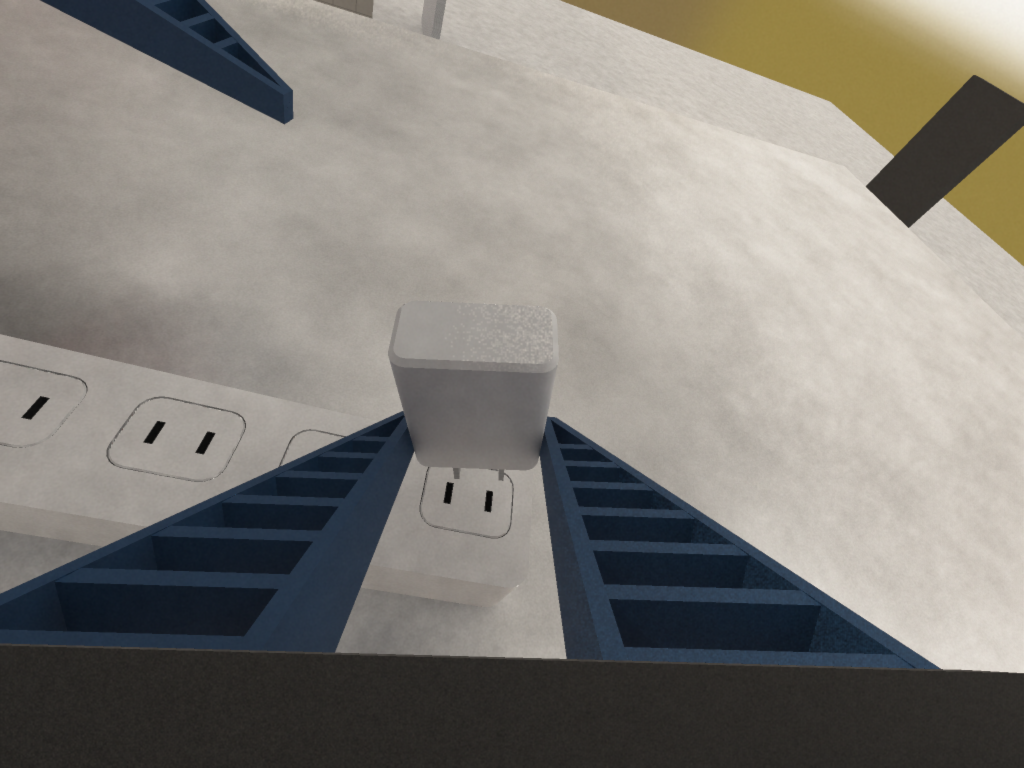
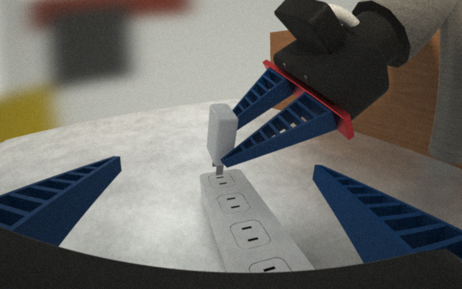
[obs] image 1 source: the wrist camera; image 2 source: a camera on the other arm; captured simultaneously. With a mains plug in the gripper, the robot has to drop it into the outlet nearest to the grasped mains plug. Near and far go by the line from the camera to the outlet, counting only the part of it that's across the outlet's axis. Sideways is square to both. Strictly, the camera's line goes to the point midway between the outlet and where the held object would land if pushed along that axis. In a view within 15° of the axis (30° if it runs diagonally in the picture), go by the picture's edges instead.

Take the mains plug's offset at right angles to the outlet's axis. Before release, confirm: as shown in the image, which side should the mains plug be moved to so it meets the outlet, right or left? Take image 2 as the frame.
Right
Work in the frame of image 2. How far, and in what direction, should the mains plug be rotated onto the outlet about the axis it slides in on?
4 degrees clockwise
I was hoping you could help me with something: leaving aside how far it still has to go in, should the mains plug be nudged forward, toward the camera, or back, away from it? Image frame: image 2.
back
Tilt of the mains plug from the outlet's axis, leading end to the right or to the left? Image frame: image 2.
left
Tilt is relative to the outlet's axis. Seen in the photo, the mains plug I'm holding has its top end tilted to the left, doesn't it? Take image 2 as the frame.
No
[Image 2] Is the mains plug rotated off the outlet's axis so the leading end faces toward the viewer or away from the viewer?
away
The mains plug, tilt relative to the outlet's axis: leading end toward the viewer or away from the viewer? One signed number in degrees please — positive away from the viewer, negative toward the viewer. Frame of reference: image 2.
14
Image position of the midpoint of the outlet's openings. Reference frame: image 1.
(468, 497)
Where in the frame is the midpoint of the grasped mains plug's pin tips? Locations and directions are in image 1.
(479, 470)
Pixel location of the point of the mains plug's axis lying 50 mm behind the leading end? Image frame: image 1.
(476, 367)
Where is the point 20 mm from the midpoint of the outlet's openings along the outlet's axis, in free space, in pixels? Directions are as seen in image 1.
(486, 467)
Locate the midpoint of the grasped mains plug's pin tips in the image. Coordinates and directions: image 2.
(217, 170)
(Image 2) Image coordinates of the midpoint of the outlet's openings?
(221, 180)
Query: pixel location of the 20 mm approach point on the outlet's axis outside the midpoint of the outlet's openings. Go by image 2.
(220, 161)
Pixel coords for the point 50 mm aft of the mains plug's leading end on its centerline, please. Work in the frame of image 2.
(222, 123)
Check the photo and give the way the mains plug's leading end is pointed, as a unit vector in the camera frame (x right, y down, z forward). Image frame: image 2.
[-0.12, 0.83, 0.55]
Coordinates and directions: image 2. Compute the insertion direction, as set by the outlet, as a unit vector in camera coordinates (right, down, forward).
[0.03, 0.94, 0.34]
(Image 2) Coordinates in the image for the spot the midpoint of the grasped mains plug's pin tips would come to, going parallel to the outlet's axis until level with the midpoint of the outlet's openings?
(217, 180)
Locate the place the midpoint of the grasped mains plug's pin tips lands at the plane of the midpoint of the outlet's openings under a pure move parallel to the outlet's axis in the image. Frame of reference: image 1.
(470, 486)
